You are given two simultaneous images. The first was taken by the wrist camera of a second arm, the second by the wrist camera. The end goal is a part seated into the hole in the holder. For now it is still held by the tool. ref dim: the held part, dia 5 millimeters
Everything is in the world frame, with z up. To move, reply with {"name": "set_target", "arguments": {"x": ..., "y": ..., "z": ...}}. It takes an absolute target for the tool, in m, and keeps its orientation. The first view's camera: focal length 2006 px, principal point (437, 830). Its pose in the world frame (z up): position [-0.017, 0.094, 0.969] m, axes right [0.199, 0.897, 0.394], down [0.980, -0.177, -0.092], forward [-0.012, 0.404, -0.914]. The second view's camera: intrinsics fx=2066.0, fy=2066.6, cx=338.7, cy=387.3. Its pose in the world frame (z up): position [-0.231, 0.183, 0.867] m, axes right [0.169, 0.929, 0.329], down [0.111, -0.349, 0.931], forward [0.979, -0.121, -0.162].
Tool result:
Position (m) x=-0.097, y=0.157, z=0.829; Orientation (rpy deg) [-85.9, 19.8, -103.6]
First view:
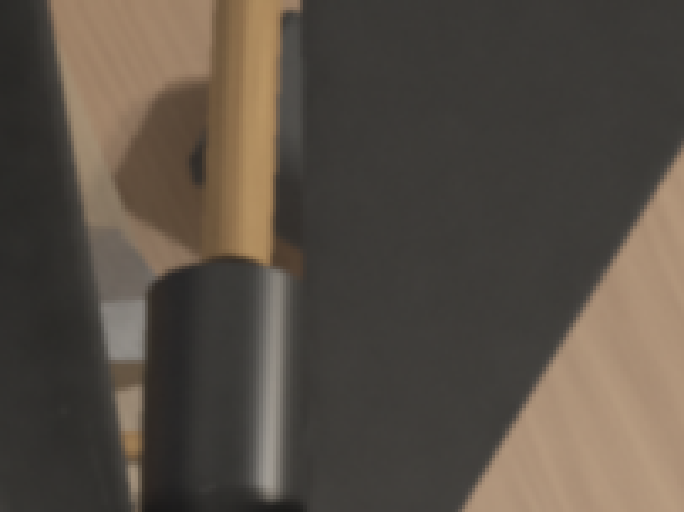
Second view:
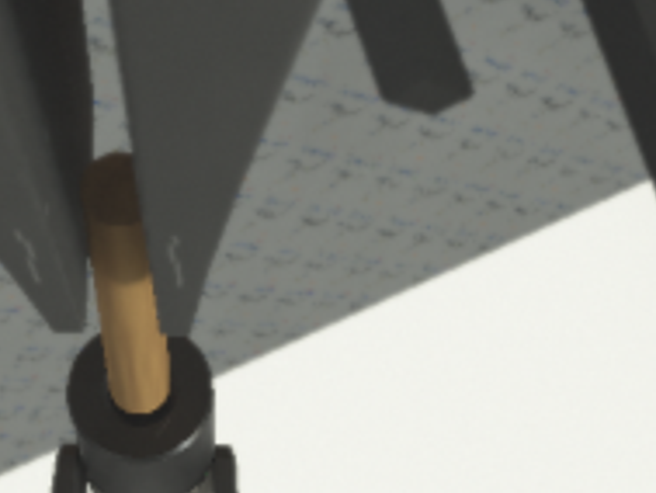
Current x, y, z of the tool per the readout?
x=-0.097, y=0.157, z=0.829
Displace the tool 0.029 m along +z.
{"name": "set_target", "arguments": {"x": -0.097, "y": 0.157, "z": 0.858}}
